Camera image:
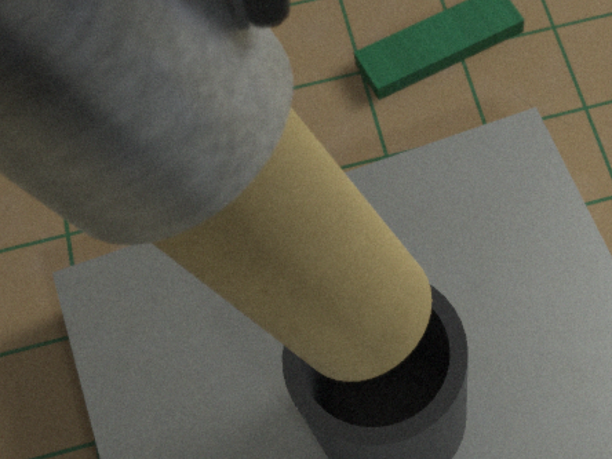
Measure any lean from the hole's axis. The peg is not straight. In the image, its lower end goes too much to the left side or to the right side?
right
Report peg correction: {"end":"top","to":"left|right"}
{"end":"top","to":"right"}
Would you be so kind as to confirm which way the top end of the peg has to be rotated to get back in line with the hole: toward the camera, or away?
Toward
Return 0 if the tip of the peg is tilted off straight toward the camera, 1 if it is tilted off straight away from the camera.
0
